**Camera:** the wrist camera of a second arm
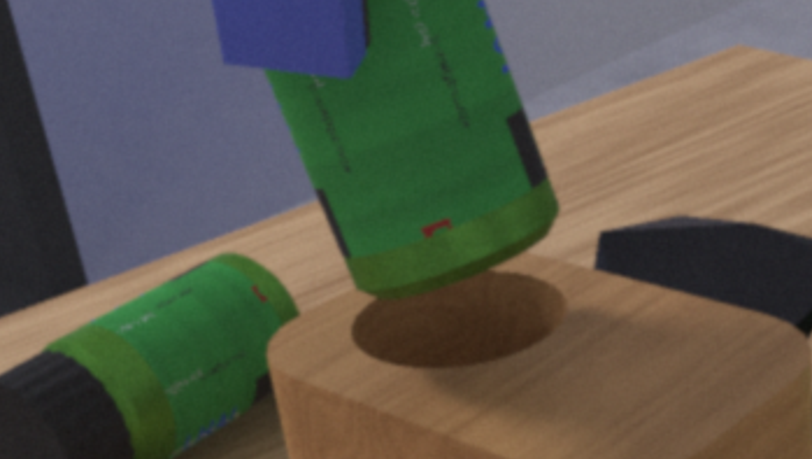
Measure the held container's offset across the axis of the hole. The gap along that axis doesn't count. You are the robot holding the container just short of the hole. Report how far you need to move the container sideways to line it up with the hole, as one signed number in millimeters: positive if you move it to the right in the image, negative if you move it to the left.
-1.5 mm

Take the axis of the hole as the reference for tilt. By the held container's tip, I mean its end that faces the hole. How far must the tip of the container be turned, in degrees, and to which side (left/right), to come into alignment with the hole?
13 degrees, left

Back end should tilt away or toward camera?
toward

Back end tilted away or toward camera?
away

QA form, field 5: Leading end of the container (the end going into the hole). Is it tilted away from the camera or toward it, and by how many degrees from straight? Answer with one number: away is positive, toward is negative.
-13°

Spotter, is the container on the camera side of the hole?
Yes

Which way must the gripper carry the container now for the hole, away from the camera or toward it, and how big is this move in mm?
Away from the camera, 6.9 mm.
